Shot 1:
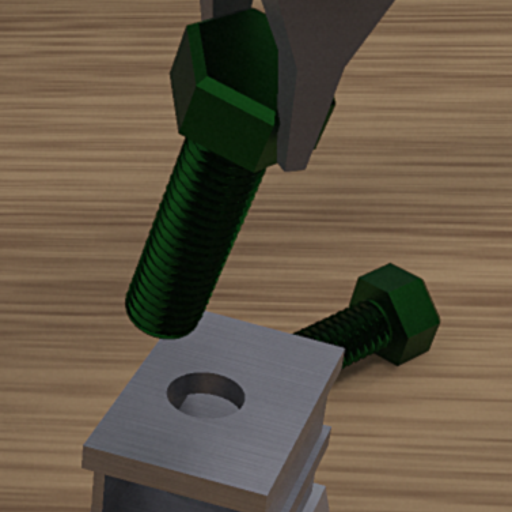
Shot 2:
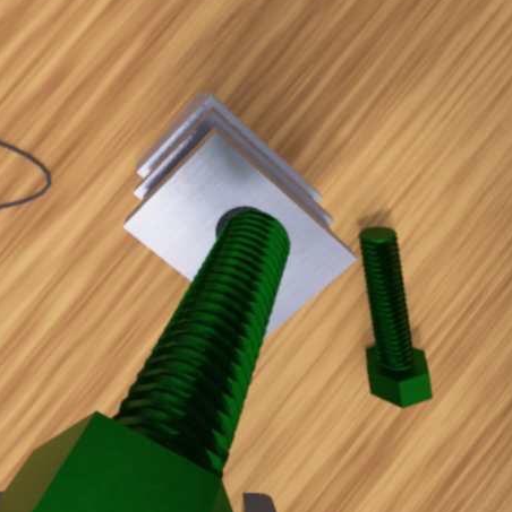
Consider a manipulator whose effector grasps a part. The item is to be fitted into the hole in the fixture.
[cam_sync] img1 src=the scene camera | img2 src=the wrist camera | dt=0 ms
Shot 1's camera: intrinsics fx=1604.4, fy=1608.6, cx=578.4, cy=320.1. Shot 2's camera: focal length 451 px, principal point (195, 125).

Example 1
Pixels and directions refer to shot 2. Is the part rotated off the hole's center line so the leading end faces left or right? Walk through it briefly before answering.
Leading end at (256, 238)
50 mm back along its center line: (197, 375)
If it were straight, that would be at (292, 381)
The difference has a component of 92.6 px left
At about 5.36 px/mm, that's 92.6 / 5.36 = 17.3 mm
Its back end leans asin(17.3 / 50) = 20° that way, so its leading end points right
Final answer: right

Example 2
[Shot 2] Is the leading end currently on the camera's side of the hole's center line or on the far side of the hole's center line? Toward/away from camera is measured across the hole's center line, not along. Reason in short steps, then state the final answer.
Shot 2: leading end at (256, 238), hole at (244, 232)
Shot 1: leading end at (162, 310), hole at (206, 394)
Let g be the gap along the axis, d the offset away from shot 2's camera, and s the offset to the right in shot 2
s ≈ 3.5 mm
In shot 2 it looks 2.5 mm out along the axis: 0.5 g + 0.87 d - 0.02 s = 2.5
In shot 1 it looks 20.3 mm out along the axis: 0.81 g + 0.38 d + 0.45 s = 20.3
Solving: g = 29.8 mm, d = -14.1 mm
Final answer: camera's side
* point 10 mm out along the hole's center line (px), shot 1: (209, 364)
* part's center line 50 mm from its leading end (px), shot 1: (213, 183)
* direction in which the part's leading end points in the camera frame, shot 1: [-0.42, 0.59, 0.69]
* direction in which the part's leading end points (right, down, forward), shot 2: [0.35, -0.30, 0.89]
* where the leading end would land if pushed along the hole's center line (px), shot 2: (245, 194)
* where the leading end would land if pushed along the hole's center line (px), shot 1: (153, 404)
